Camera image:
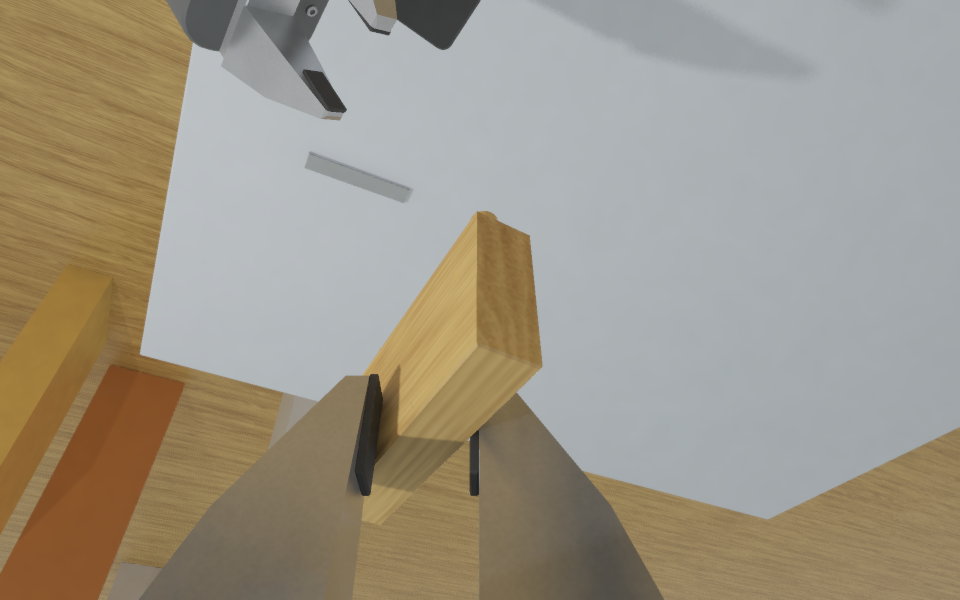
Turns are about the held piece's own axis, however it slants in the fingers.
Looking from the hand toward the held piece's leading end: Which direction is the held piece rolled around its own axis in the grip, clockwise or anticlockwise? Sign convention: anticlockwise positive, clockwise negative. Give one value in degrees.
-30
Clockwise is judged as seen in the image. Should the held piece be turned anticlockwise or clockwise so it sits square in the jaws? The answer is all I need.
anticlockwise
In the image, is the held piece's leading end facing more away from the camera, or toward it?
away
